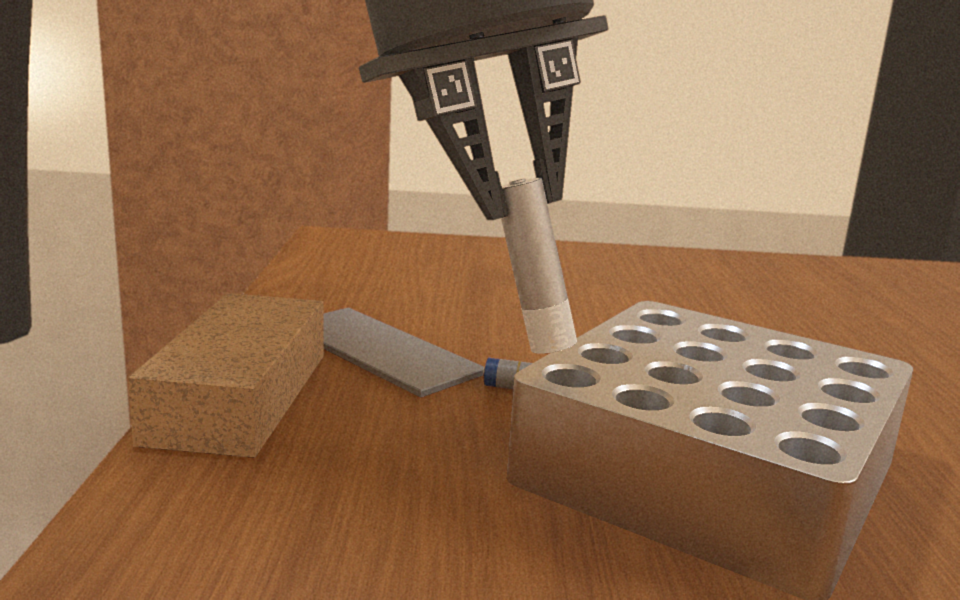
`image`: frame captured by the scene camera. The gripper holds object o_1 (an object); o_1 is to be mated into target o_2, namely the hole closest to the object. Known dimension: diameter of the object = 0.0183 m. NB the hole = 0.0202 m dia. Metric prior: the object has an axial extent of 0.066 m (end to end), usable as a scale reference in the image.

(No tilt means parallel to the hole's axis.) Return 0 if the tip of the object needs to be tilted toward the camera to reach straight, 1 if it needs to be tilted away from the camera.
1
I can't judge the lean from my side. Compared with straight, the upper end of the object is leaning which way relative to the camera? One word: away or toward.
away
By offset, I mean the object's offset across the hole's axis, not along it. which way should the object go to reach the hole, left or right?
right
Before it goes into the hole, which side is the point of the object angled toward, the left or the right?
It's angled toward the right.
